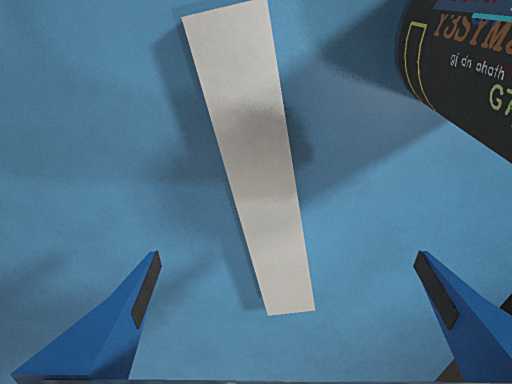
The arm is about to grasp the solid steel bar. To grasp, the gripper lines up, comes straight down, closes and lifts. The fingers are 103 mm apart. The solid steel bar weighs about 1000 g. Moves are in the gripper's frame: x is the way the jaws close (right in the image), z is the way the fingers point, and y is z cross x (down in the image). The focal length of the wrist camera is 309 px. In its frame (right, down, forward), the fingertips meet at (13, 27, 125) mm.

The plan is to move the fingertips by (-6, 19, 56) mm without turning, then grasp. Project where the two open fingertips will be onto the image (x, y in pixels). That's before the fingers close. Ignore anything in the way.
(182, 213) and (357, 212)

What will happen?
The fingers miss it, and close on air.

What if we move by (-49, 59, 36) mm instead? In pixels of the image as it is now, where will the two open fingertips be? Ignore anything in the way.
(113, 285) and (282, 285)

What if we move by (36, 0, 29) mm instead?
(251, 214) and (467, 213)

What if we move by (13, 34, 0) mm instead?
(201, 311) and (424, 311)

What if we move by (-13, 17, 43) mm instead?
(163, 224) and (350, 224)

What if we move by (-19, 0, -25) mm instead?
(84, 310) and (388, 311)

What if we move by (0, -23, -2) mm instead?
(147, 216) and (436, 215)
